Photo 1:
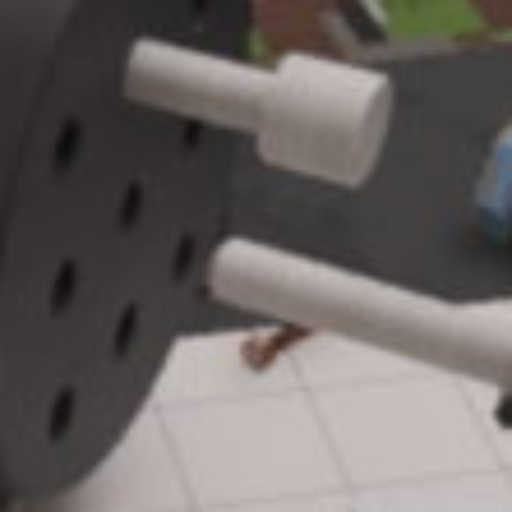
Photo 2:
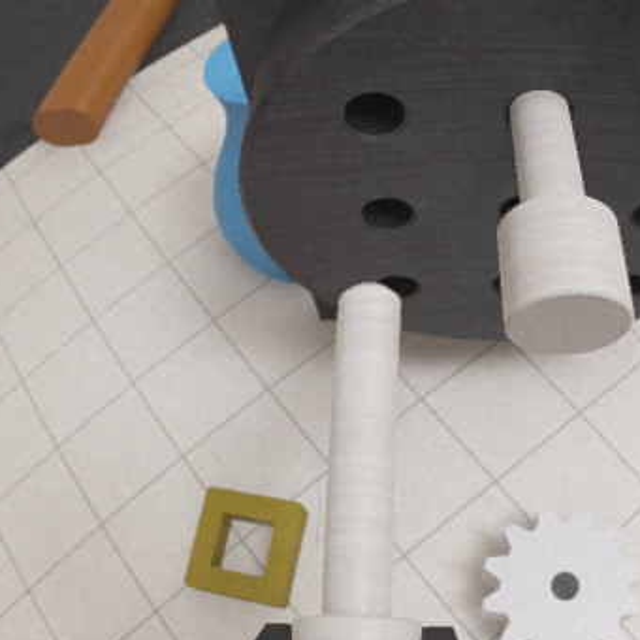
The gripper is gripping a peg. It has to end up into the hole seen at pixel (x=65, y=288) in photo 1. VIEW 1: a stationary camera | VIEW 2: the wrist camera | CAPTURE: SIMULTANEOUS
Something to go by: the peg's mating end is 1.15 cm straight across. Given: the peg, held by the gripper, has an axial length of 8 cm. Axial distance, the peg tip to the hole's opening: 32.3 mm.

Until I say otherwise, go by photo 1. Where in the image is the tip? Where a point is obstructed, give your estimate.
(217, 265)
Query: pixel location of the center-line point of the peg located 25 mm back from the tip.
(338, 304)
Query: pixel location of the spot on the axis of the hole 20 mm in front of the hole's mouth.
(156, 316)
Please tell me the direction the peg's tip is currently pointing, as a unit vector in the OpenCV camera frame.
[-0.88, -0.35, 0.32]
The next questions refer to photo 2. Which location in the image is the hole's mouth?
(387, 216)
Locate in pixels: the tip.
(370, 293)
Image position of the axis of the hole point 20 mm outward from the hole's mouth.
(385, 287)
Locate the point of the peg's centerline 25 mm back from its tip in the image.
(363, 416)
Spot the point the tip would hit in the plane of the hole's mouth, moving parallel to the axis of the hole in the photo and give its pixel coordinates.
(374, 169)
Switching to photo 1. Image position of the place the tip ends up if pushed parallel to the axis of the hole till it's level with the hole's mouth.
(64, 220)
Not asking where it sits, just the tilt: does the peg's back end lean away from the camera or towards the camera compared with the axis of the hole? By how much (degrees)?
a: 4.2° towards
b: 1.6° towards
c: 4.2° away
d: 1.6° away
b
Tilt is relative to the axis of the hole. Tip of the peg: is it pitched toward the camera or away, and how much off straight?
Away, 1.6°
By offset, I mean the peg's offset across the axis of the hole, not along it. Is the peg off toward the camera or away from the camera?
toward the camera
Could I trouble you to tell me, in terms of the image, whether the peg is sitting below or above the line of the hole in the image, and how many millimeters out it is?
Above, 12.5 mm
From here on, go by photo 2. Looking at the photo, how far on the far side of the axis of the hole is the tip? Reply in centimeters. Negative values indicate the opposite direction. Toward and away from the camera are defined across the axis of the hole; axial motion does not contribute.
-1.65
